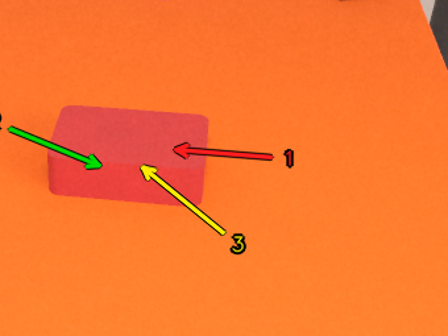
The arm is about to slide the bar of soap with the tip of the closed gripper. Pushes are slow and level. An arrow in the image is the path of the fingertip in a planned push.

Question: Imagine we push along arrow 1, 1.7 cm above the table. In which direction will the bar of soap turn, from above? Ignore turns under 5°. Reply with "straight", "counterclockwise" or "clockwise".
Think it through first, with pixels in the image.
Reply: The push goes from (271, 157) to (176, 149).
In the image, it goes mostly left.
The center of mass is at (129, 154). Projected to the push's height, it's at (129, 146).
The push's line passes through the center of mass.
Pushing left, through the center of mass, slides it with almost no turn.
Answer: straight
